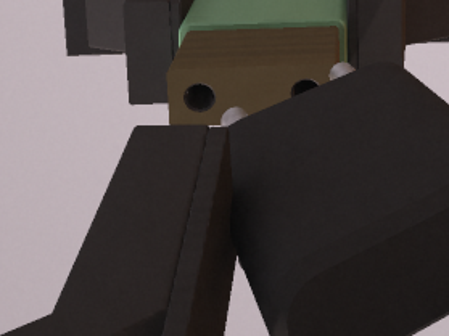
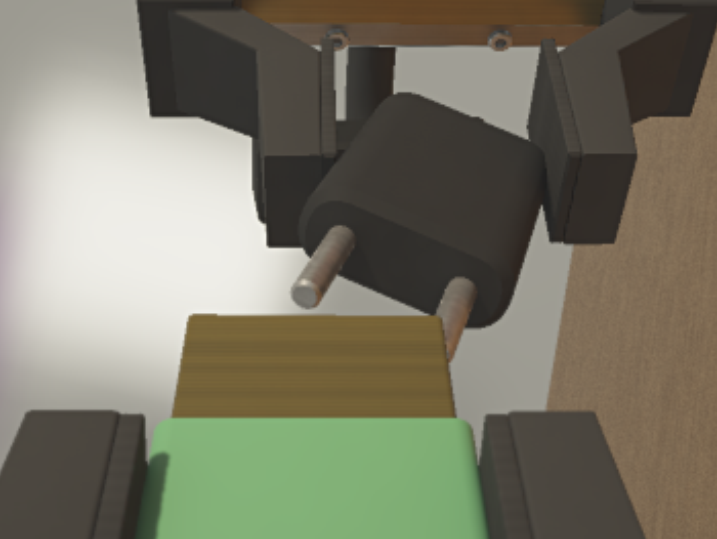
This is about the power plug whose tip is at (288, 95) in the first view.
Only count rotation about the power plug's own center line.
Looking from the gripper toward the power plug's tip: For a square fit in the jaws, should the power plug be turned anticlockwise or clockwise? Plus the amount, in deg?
Clockwise, 17°
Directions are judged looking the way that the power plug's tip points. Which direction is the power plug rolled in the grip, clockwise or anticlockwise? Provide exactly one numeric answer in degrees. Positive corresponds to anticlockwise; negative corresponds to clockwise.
+17
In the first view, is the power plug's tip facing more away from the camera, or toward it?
Away
